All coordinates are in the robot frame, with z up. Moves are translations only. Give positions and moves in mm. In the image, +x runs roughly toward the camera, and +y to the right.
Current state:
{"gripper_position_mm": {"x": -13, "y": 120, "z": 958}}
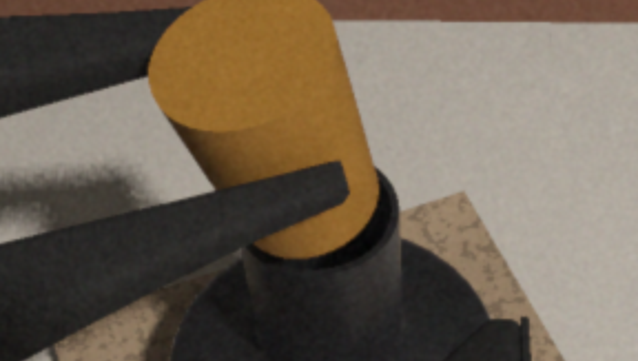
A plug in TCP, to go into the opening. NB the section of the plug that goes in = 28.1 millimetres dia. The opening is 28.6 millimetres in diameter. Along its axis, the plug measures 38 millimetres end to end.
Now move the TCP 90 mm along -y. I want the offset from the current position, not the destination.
{"x": 0, "y": -90, "z": 0}
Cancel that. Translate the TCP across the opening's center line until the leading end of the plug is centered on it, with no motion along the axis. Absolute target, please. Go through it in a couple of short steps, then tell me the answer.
Now at {"x": -13, "y": 120, "z": 958}
Move by {"x": -6, "y": 1, "z": 0}
x: -13 - 6 = -19
y: 120 + 1 = 121
z: 958 + 0 = 958
Answer: {"x": -19, "y": 121, "z": 958}
